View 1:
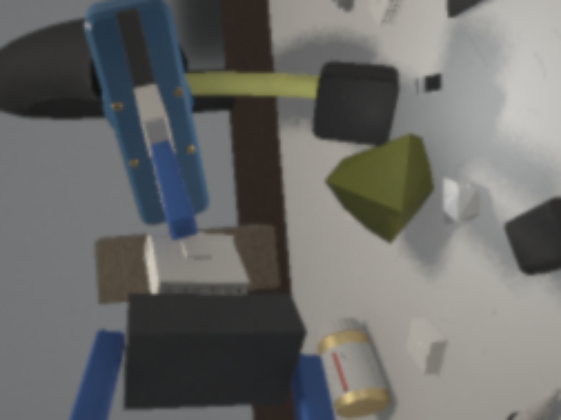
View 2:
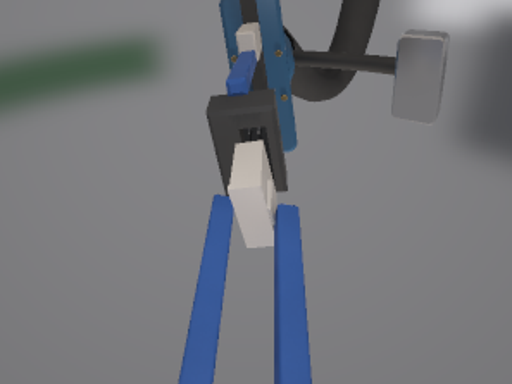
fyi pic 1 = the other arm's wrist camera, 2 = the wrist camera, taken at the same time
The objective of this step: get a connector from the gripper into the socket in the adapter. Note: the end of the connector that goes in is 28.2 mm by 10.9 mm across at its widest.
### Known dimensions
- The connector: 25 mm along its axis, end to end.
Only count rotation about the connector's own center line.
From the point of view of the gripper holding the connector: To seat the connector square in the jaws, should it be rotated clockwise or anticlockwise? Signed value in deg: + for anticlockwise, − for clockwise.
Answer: -20
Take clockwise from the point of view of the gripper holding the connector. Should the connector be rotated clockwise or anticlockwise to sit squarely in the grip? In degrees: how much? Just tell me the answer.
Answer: Clockwise, 20 deg
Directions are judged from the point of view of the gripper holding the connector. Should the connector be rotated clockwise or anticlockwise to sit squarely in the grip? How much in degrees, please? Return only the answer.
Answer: Clockwise, 20 deg
